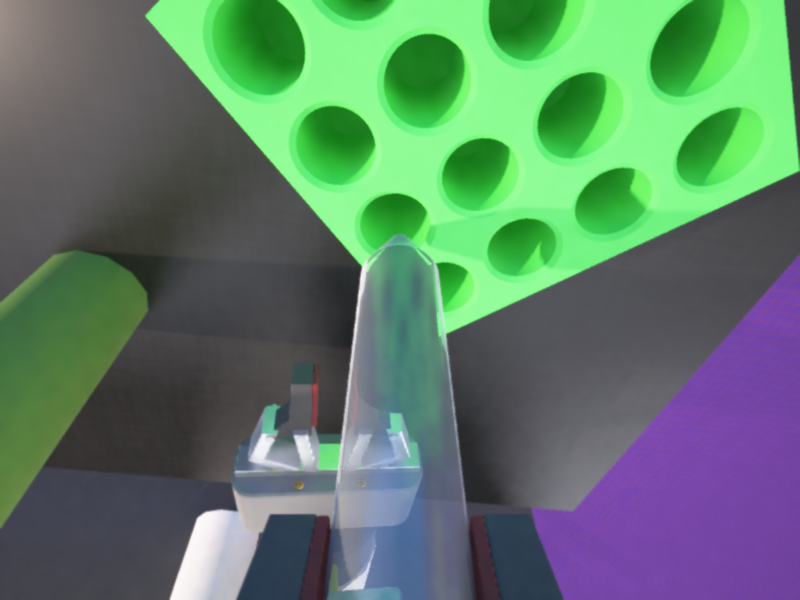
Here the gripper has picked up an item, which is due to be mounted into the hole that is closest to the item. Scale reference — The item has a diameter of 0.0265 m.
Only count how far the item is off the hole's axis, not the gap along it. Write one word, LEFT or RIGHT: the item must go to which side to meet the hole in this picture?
LEFT
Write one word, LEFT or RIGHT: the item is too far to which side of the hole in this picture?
RIGHT
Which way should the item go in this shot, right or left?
It should go left.
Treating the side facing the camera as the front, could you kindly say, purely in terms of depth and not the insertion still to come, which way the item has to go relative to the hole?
Toward the front
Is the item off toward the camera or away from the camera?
away from the camera
